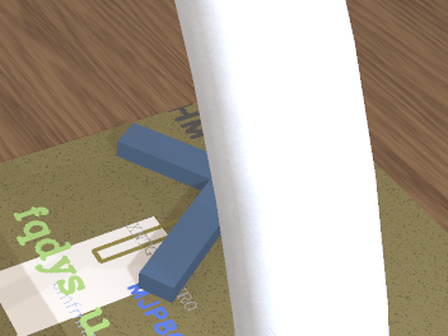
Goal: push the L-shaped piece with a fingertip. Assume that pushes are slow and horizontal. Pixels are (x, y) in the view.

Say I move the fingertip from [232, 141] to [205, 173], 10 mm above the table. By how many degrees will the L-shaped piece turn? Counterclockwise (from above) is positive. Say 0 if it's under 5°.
0
